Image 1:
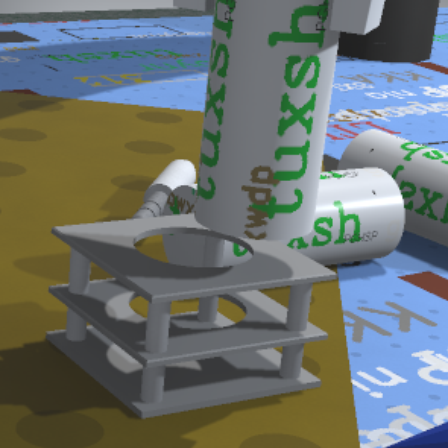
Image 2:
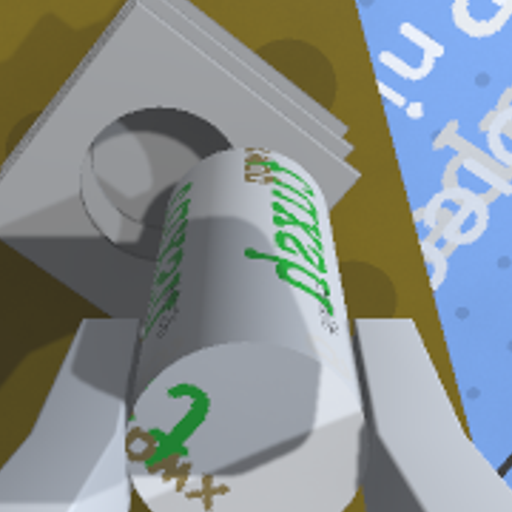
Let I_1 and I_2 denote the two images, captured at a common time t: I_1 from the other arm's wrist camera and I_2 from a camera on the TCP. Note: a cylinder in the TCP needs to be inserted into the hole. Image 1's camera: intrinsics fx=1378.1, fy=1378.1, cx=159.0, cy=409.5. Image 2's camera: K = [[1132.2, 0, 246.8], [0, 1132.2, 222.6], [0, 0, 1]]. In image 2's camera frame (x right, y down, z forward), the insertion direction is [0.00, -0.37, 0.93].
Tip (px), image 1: (253, 220)
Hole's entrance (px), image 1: (193, 246)
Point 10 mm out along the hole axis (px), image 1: (197, 205)
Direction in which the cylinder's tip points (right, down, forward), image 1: [-0.08, 0.90, 0.43]
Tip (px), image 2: (247, 225)
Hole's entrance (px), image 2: (162, 186)
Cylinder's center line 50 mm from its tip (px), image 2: (247, 373)
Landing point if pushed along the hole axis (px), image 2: (247, 203)
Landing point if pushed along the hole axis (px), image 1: (248, 262)
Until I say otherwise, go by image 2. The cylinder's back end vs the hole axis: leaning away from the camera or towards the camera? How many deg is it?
0°
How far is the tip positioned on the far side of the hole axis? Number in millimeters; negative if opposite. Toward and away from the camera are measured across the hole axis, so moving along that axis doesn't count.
1.6
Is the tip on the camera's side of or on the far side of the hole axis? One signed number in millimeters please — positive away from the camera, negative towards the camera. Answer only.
1.6
